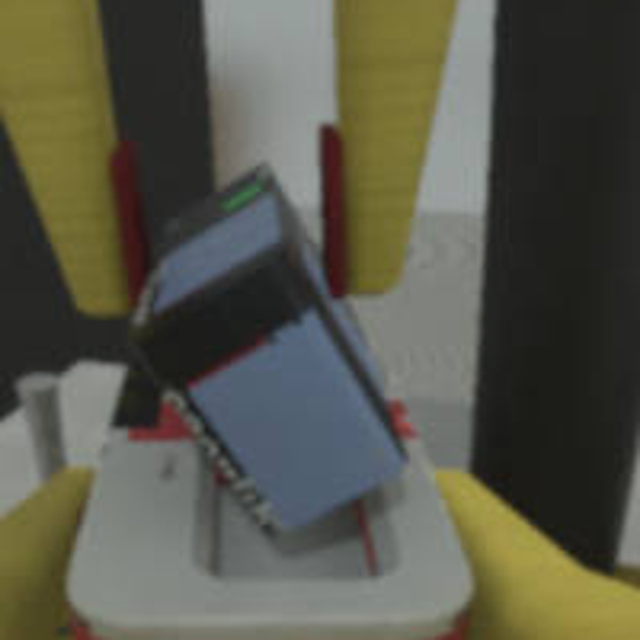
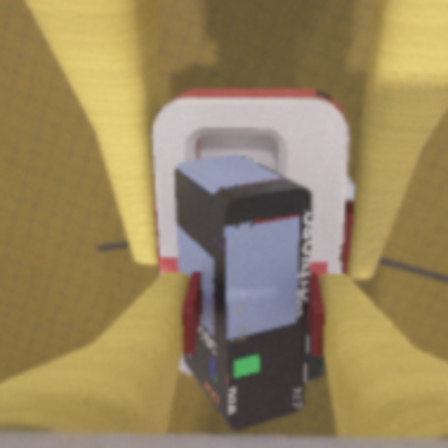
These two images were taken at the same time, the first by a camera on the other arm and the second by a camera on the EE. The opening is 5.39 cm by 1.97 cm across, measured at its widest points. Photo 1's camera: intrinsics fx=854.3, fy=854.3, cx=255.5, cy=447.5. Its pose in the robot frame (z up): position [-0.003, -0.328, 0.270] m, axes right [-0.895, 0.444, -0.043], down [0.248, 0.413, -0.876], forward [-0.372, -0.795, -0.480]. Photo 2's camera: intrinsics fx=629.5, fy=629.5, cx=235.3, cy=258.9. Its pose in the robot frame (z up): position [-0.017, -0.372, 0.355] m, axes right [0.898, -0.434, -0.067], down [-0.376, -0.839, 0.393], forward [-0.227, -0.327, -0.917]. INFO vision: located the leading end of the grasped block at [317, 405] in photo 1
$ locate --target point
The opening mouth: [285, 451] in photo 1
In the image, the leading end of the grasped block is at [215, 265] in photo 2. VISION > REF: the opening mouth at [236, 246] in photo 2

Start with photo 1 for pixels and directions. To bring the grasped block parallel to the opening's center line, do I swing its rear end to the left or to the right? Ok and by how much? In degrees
Right, 31°
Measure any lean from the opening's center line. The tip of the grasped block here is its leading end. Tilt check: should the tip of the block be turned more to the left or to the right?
left
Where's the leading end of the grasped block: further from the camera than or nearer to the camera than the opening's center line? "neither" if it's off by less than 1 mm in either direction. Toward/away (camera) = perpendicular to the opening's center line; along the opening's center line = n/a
Further
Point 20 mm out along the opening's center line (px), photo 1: [288, 313]
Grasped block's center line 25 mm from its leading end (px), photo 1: [220, 252]
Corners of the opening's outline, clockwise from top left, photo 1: [217, 373], [335, 372], [386, 568], [208, 570]
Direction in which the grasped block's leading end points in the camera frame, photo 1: [0.52, 0.75, 0.41]
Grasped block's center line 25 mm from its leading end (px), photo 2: [263, 311]
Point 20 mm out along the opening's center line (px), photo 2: [226, 280]
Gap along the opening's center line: 5.6 mm
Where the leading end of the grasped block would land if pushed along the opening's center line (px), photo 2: [218, 256]
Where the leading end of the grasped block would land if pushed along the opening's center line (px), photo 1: [316, 441]
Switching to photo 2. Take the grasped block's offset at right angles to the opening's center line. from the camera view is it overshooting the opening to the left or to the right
to the left
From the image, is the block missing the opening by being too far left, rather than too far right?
Yes
